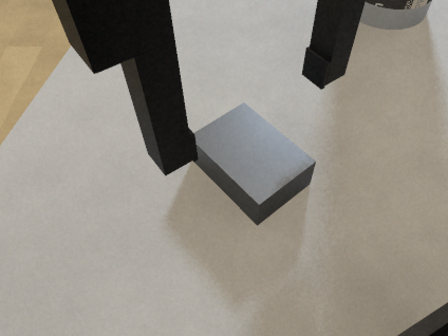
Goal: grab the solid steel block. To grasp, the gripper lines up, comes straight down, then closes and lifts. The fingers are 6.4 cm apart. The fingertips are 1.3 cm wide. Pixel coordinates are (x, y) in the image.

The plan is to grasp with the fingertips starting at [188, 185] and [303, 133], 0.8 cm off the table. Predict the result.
It's held firmly, and lifts cleanly.
